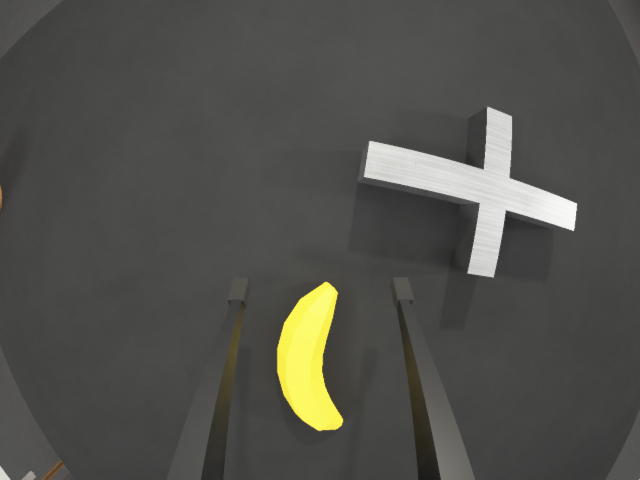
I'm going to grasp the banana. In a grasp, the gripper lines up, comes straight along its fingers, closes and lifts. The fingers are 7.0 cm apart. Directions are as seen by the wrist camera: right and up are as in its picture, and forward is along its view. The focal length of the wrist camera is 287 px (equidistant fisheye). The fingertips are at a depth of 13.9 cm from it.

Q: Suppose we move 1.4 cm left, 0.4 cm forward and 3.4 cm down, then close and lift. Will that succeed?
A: No.
